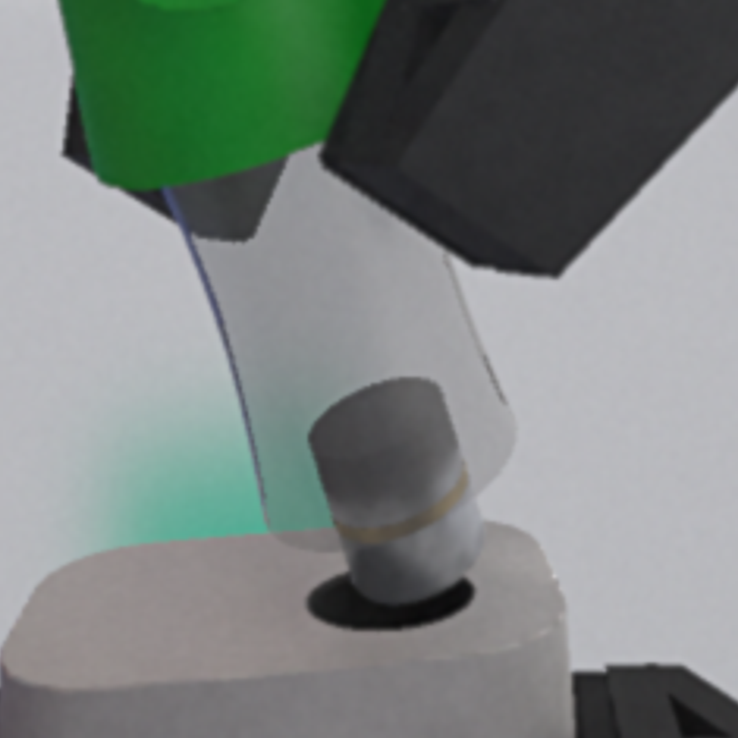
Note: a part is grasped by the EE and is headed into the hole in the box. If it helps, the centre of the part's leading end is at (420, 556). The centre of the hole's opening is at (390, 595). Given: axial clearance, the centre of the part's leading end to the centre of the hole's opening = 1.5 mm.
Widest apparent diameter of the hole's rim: 158 px
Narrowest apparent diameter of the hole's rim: 62 px
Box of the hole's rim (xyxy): [312, 565, 469, 629]
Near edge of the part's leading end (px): (426, 597)
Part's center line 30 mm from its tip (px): (269, 80)
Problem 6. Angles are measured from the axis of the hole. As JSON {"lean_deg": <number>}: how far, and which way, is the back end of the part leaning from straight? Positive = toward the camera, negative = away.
{"lean_deg": 13}
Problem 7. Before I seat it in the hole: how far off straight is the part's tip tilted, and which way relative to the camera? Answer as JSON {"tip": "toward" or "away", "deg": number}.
{"tip": "away", "deg": 13}
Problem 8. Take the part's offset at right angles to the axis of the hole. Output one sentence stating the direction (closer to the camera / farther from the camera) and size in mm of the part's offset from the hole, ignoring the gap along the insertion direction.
The part is 1.5 mm farther from the camera.
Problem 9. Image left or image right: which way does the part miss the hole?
Image right
